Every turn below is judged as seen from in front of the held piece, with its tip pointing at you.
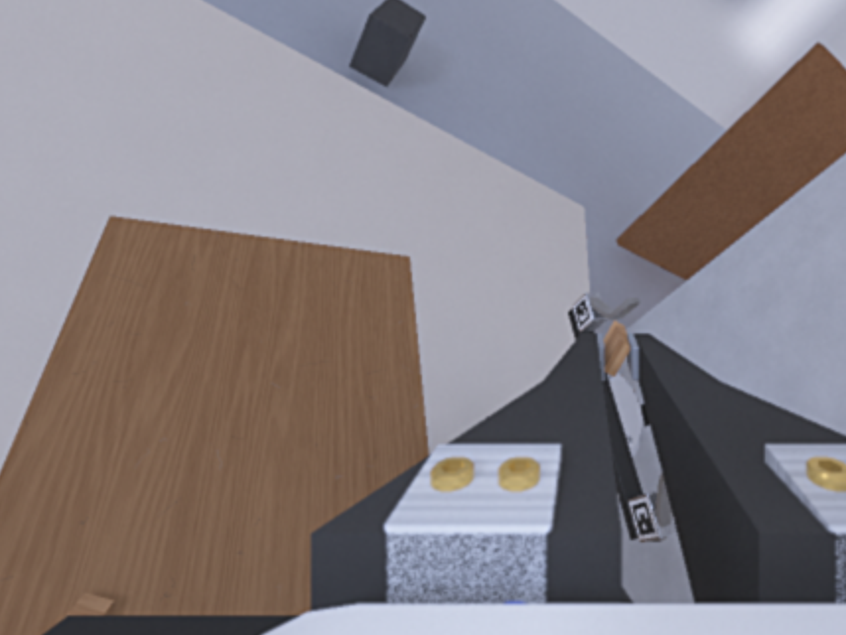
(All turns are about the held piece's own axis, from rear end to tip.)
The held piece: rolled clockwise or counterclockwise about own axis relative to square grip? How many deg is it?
counterclockwise, 29.8°

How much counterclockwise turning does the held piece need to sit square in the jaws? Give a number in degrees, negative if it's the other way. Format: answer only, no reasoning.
-29.8
